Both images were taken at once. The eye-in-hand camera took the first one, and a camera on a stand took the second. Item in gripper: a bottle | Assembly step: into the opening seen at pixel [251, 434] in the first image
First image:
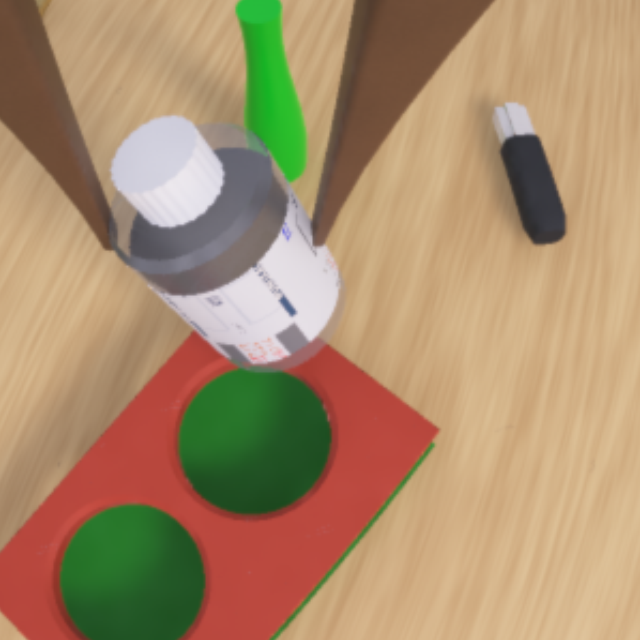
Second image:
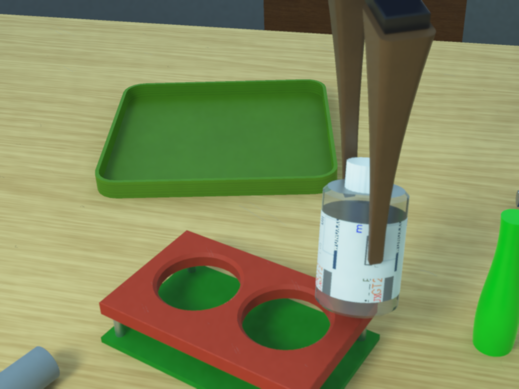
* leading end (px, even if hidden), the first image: (278, 308)
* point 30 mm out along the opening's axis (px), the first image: (238, 408)
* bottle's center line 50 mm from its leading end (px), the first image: (193, 202)
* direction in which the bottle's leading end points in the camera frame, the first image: [0.43, 0.40, 0.81]
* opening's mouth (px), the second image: (285, 315)
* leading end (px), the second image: (356, 302)
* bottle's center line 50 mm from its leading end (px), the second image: (365, 199)
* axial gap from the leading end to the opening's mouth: 10 mm
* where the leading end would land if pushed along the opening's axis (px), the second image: (355, 319)
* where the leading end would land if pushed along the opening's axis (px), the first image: (280, 322)
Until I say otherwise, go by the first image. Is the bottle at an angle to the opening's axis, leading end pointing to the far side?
no
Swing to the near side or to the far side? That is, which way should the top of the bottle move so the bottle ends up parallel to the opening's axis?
near side
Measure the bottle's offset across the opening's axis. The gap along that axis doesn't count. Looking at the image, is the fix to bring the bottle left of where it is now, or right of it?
The fix is to bring it left.
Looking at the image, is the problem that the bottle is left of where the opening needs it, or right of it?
It's right of it.
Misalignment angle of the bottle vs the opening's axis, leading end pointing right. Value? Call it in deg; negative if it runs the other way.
15
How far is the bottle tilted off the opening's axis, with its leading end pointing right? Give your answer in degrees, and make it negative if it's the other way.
15
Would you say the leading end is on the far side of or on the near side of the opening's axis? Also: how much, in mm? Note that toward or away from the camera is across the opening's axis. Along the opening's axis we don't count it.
far side, 29 mm
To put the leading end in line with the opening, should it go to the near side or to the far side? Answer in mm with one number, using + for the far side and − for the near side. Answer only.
-29
